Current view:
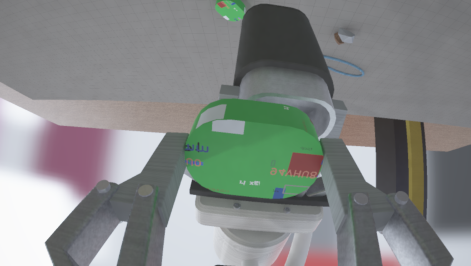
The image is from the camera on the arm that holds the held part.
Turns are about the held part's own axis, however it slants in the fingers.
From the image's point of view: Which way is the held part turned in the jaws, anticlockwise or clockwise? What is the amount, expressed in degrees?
5° clockwise

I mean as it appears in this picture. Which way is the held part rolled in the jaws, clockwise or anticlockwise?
clockwise
